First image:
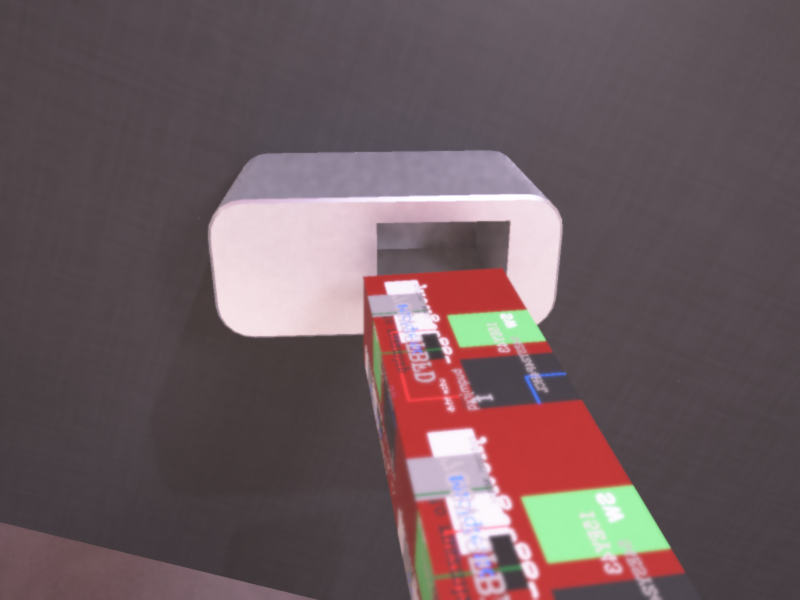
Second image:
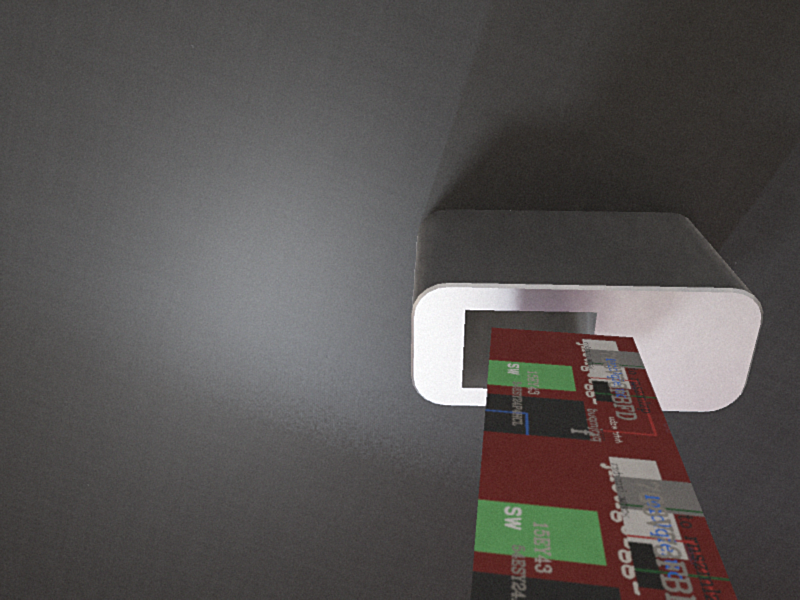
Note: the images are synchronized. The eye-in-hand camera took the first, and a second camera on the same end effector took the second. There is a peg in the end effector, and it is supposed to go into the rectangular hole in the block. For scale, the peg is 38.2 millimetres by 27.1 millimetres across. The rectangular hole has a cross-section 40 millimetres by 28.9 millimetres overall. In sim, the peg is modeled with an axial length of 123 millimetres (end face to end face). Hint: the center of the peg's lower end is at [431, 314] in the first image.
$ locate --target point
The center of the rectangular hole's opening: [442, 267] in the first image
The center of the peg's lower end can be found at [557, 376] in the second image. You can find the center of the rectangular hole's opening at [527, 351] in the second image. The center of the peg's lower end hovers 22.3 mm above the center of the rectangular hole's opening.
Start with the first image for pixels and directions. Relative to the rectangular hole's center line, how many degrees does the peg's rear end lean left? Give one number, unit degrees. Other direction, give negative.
-3
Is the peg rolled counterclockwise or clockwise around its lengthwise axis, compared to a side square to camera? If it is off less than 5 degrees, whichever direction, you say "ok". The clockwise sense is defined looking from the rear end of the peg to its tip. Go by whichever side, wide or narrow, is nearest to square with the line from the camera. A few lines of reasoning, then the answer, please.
Across its tip, its midline runs from [363, 319] to [497, 310]
Square to the camera, that would run from [367, 338] to [496, 290]
So it's rolled about 20° clockwise
Answer: clockwise
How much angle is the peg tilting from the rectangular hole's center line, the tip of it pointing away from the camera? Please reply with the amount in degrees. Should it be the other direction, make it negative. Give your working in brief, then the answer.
If it were straight, the peg would be seen about 26° from end-on
It's seen about 34° from end-on
Its rear end leans 34 - 26 = 8° away from the camera, so its tip points towards the camera
Answer: -8
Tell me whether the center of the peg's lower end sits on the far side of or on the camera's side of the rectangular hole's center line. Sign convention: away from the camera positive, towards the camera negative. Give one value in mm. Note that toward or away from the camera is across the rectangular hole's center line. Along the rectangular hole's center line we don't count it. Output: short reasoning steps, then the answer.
The first image: tip at [431, 314], rectangular hole at [442, 267]
The second image: tip at [557, 376], rectangular hole at [527, 351]
Let g be the gap along the axis, d the offset away from the first image's camera, and s the offset to the right in the first image
s ≈ -6.9 mm
In the first image it looks 11.7 mm out along the axis: 0.38 g + 0.92 d + 0.04 s = 11.7
In the second image it looks 8.5 mm out along the axis: 0.53 g - 0.85 d + 0.02 s = 8.5
Solving: g = 22.4 mm, d = 3.8 mm
Answer: +3.8
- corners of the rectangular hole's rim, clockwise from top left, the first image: [376, 223], [510, 220], [504, 308], [377, 311]
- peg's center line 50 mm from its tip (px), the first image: [476, 436]
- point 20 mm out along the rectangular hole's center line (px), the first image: [451, 292]
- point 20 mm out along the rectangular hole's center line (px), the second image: [534, 387]
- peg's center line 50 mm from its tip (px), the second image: [569, 477]
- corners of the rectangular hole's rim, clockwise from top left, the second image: [464, 309], [597, 312], [586, 391], [461, 388]
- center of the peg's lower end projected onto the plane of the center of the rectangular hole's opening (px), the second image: [546, 336]
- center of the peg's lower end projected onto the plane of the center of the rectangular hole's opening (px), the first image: [424, 284]
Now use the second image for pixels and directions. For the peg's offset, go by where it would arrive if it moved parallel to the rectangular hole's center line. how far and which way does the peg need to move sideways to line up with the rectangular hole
6.9 mm left
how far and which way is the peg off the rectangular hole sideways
6.9 mm right
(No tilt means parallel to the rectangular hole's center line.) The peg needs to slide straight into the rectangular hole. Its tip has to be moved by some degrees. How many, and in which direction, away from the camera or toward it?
9 degrees, toward the camera.
